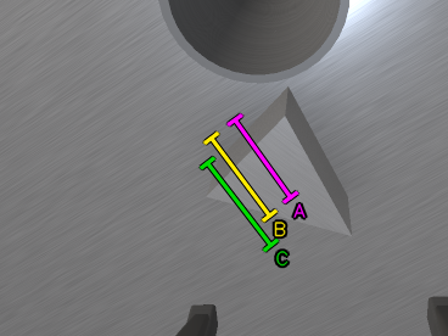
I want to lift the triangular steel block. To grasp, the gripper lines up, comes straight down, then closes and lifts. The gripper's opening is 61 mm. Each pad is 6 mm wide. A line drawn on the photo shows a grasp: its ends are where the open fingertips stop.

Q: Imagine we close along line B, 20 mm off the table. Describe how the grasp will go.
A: It slips out of the fingers as they lift.
